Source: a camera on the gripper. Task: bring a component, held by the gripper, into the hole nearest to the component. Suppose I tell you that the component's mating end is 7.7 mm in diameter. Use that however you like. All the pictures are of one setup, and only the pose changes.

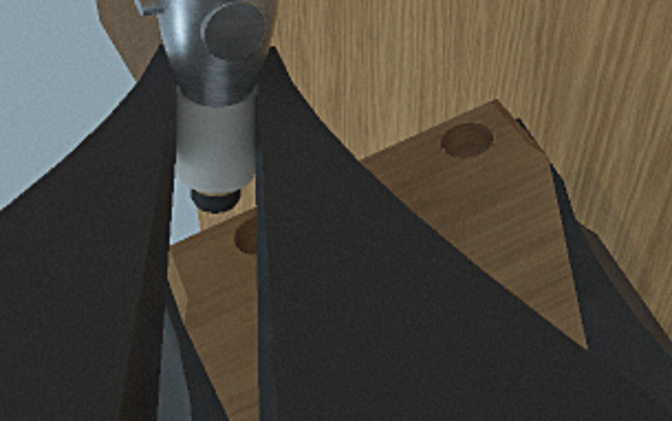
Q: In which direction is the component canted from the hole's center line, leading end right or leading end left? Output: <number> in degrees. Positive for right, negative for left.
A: -19
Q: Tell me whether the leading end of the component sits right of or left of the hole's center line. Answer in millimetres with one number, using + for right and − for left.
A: -4.4
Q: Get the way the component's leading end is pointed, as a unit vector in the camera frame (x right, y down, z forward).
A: [-0.02, 0.91, 0.41]
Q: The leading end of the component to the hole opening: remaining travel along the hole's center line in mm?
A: 9.2 mm

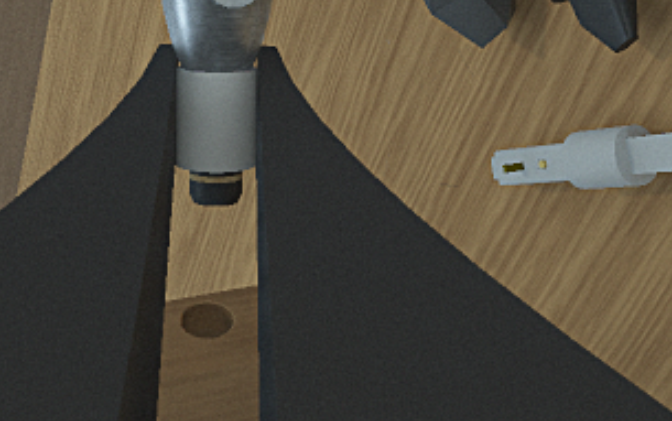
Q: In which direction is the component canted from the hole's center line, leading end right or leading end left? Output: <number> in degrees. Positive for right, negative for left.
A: 0
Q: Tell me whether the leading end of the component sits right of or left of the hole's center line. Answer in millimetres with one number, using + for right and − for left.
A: +1.1
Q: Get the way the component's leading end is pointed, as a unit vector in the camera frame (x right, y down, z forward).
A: [-0.01, 1.00, 0.04]
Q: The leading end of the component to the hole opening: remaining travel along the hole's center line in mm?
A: 25.1 mm

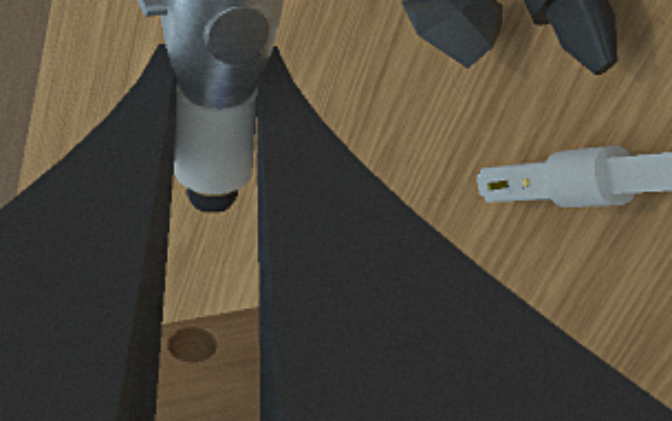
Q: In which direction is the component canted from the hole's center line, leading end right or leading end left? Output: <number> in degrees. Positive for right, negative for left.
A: -2
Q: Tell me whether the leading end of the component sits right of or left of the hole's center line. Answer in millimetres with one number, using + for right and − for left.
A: +2.8
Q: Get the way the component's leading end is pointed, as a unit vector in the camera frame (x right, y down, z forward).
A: [-0.05, 0.90, 0.43]
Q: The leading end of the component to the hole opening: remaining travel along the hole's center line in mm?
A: 30.0 mm

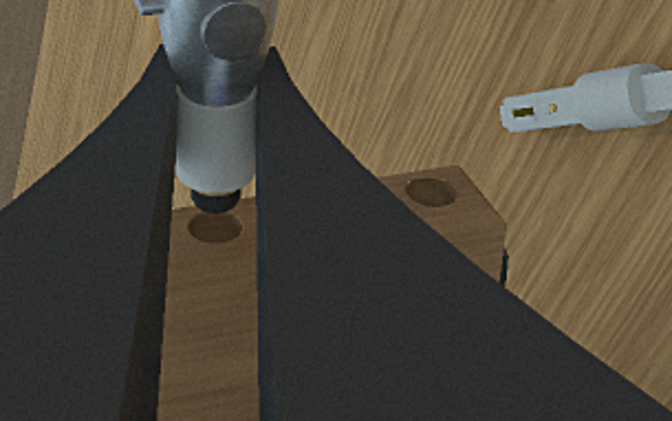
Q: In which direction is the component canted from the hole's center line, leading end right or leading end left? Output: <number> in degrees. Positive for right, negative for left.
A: 0
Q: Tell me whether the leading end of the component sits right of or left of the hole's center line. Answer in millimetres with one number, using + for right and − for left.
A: 0.0
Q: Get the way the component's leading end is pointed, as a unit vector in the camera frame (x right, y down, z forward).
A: [-0.02, 0.91, 0.41]
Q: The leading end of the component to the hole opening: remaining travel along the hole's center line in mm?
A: 4.6 mm

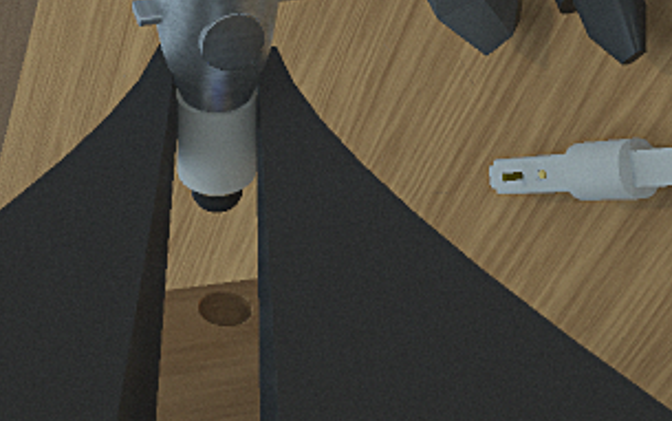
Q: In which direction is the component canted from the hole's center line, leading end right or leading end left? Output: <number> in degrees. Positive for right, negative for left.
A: +4
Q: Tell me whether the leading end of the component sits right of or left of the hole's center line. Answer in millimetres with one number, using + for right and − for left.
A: -2.5
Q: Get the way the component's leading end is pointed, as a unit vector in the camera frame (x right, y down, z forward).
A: [-0.01, 0.88, 0.47]
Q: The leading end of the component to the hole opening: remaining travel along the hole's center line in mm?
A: 18.1 mm

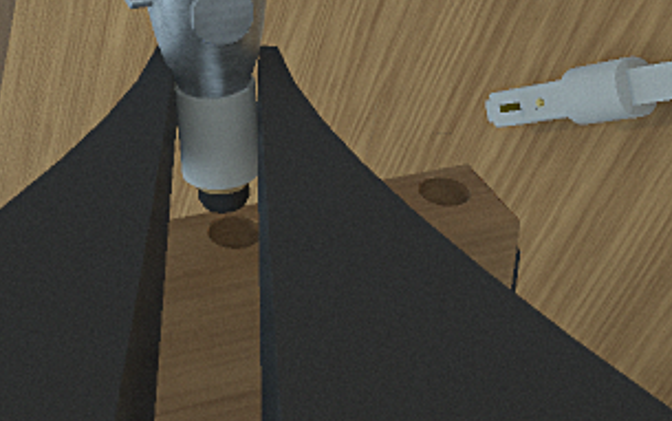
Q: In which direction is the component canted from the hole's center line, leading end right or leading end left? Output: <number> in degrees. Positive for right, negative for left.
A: +5
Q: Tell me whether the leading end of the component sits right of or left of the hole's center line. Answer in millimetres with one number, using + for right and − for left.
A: -1.6
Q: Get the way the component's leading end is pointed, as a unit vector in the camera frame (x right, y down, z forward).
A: [0.07, 0.94, 0.32]
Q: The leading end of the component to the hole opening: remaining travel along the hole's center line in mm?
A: 6.7 mm

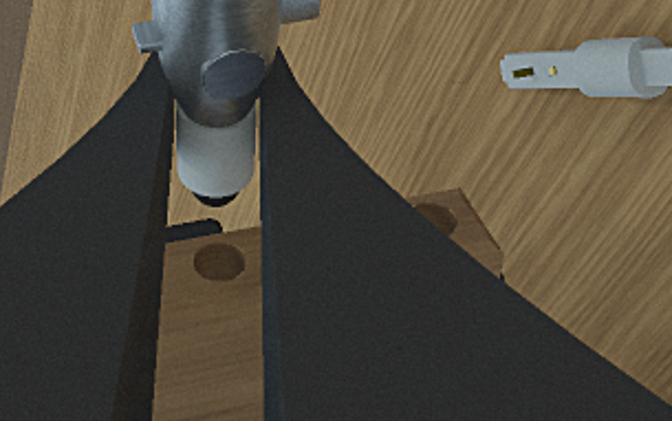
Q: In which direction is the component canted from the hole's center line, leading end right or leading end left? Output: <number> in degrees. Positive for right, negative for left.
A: 0
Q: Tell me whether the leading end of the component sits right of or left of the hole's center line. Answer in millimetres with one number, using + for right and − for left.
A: -0.8
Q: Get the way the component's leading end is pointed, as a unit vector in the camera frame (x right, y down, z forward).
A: [-0.02, 0.78, 0.63]
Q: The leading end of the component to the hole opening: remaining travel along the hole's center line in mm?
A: 10.6 mm
